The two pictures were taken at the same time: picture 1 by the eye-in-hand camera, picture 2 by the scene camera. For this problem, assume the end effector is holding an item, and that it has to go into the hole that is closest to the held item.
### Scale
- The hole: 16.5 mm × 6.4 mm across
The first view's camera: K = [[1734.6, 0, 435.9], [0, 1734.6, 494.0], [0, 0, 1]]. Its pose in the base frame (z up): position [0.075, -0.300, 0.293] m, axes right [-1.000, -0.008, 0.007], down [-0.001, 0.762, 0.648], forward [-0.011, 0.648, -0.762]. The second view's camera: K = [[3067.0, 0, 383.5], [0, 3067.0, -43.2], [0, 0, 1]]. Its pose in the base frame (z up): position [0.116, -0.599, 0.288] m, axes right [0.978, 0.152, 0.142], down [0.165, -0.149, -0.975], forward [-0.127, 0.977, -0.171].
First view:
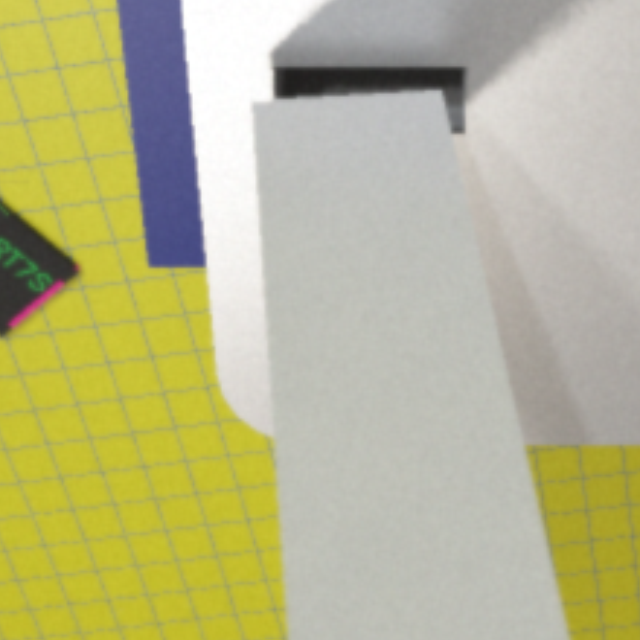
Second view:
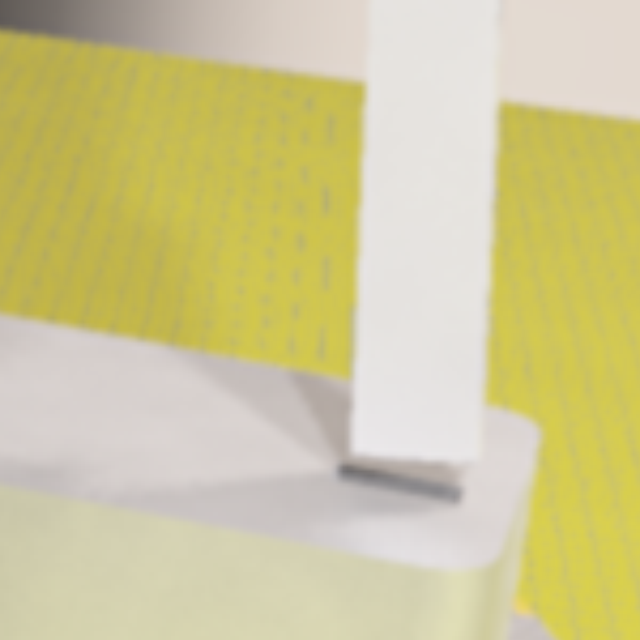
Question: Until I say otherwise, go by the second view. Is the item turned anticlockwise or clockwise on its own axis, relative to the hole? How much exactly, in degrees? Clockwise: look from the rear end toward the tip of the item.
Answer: 0°
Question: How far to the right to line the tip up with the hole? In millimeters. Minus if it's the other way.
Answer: -1.9
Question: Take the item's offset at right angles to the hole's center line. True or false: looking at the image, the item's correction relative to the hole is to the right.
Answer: False
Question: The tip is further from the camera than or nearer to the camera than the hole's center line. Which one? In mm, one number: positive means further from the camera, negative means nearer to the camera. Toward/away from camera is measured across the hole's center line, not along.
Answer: -0.1
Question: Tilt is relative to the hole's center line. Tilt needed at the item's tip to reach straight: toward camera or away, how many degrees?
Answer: Away, 3°
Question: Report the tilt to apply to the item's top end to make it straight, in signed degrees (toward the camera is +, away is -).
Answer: +3°
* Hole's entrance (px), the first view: (370, 100)
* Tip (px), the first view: (347, 125)
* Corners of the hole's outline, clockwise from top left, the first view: (272, 66), (466, 66), (465, 134), (276, 133)
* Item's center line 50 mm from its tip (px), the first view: (408, 535)
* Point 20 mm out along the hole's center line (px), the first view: (364, 223)
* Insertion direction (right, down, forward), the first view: [-0.01, -0.65, 0.76]
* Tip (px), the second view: (416, 454)
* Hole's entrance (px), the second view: (397, 483)
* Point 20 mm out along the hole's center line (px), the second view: (420, 332)
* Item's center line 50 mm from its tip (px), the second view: (434, 63)
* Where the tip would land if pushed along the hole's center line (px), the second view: (412, 485)
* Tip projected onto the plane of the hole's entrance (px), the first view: (348, 101)
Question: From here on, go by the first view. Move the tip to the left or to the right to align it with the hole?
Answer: Right
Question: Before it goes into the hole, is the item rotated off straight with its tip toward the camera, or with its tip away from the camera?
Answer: It's rotated with its tip toward the camera.
